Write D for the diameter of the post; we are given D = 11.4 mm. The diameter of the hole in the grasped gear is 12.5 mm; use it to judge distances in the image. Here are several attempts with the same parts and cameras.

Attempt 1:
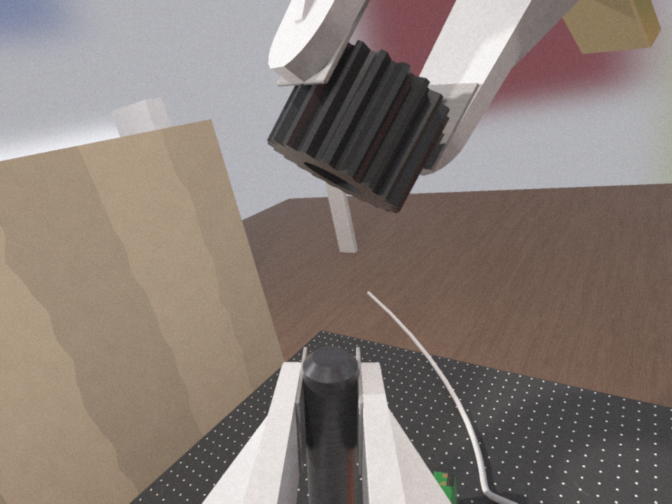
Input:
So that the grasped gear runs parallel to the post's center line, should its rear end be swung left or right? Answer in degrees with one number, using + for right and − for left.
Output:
-29

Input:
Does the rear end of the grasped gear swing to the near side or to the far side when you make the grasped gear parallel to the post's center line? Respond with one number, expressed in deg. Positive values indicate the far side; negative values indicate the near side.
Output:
-18

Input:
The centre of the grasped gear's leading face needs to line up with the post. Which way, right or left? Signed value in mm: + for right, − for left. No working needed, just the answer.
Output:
-1.0

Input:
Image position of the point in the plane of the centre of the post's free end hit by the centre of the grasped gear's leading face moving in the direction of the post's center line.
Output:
[335, 339]

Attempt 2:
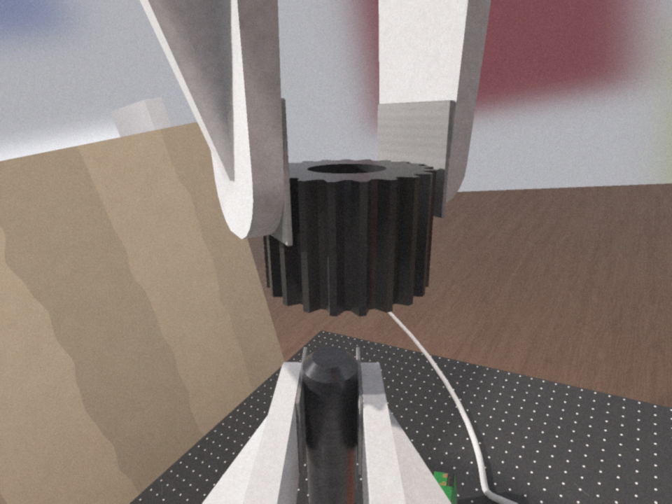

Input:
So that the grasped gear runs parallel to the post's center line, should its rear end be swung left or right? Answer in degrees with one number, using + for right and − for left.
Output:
0

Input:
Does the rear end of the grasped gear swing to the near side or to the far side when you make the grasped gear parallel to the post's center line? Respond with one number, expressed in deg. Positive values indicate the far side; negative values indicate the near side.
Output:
-2

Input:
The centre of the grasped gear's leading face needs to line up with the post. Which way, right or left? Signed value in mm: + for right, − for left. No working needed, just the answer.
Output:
-3.3

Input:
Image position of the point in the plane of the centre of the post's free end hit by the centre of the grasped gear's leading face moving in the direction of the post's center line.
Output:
[346, 373]

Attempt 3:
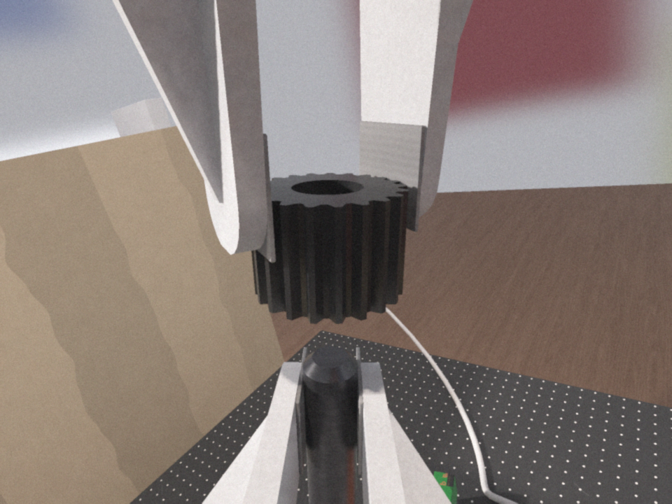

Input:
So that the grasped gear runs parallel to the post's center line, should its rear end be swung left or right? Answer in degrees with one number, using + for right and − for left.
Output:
0

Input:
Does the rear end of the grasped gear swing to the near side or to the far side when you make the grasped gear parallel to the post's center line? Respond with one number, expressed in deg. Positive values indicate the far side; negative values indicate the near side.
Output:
0

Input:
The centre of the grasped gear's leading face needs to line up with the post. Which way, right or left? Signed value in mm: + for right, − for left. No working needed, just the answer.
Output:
0.0

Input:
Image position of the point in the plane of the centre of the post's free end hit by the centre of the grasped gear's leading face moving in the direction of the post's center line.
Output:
[330, 356]

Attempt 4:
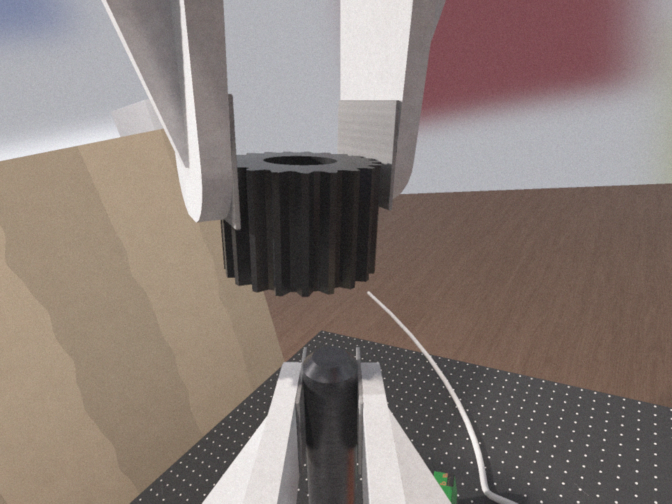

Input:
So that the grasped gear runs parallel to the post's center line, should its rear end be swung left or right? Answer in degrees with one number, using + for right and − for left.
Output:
-2

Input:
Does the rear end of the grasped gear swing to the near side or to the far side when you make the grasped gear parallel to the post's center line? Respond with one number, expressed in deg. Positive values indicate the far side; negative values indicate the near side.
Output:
-1

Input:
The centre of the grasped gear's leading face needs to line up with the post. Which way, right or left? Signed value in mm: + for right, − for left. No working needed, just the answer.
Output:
5.1

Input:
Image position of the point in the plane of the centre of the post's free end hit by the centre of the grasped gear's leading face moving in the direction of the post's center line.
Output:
[305, 356]

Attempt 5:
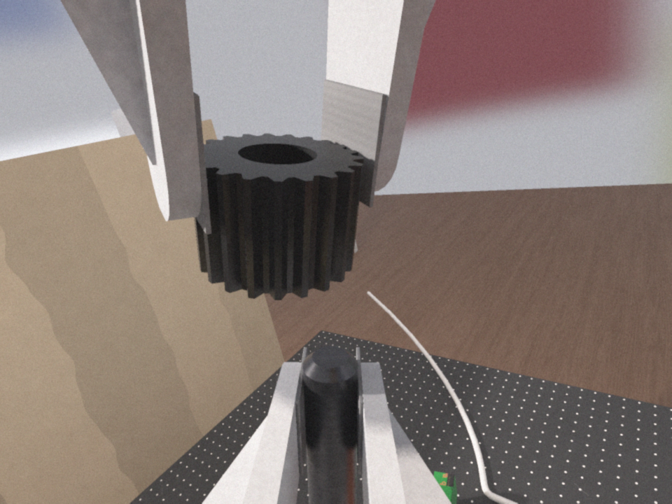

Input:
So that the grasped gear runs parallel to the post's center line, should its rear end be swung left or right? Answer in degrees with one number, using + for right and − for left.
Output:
-4

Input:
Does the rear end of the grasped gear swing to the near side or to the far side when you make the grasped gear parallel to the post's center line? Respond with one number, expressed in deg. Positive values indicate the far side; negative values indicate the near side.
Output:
8

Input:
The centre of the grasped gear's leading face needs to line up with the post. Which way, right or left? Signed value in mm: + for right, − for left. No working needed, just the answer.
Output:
9.2

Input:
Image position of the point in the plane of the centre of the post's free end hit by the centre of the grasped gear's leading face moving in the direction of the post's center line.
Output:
[284, 358]

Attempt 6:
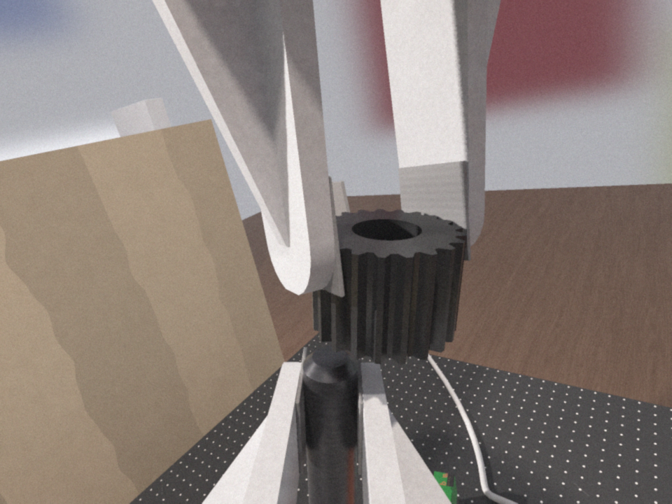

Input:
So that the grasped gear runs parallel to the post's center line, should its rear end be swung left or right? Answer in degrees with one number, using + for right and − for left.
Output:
0

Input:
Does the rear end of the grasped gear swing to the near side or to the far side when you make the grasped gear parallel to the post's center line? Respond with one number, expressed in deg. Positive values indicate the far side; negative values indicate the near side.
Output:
0

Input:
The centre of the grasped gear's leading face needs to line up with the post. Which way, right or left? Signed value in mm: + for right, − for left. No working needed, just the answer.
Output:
-10.3

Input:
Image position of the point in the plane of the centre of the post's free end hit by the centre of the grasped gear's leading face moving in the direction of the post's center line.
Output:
[381, 356]

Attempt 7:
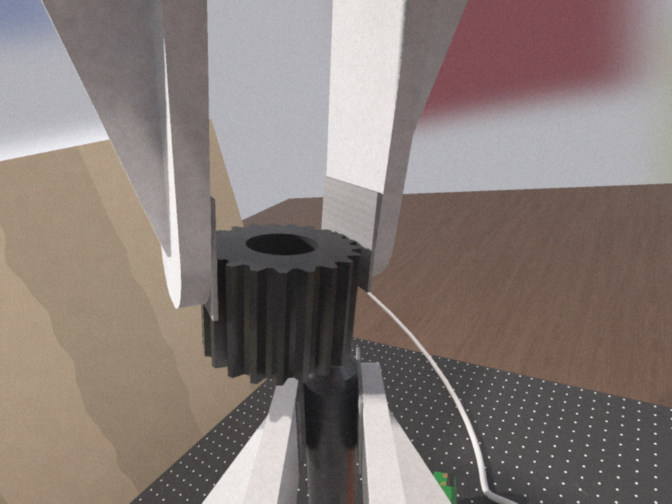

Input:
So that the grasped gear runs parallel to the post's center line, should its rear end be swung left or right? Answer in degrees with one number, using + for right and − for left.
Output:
-5

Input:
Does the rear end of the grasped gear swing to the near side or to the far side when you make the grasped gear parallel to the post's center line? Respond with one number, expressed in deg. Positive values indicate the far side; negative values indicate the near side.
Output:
-2

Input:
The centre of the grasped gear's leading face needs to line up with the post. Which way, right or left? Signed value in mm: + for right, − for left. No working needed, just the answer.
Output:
9.7

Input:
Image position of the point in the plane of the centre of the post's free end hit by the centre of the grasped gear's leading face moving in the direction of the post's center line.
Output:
[281, 369]

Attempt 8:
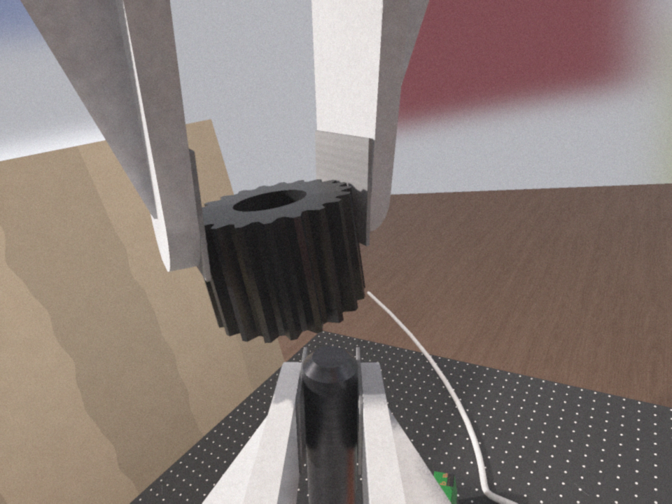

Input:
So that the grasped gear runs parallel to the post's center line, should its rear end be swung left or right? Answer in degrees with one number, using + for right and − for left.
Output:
8

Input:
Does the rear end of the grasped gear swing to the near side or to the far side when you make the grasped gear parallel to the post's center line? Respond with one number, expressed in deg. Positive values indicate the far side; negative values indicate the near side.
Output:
0

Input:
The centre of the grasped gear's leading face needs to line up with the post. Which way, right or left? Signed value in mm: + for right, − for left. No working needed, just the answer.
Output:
7.0

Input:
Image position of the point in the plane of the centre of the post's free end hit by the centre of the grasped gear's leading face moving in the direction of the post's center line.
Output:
[295, 364]
